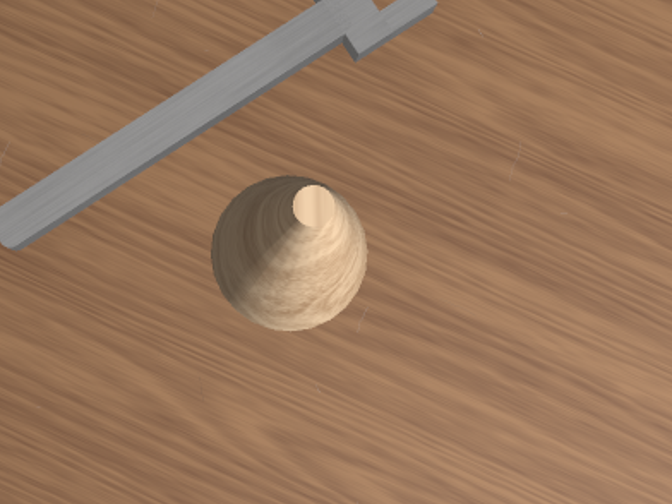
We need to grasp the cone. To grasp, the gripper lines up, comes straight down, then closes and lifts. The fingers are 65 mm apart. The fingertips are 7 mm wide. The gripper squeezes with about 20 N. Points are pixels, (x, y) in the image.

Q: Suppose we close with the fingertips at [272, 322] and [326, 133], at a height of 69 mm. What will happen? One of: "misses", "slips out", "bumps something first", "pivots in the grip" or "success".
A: success
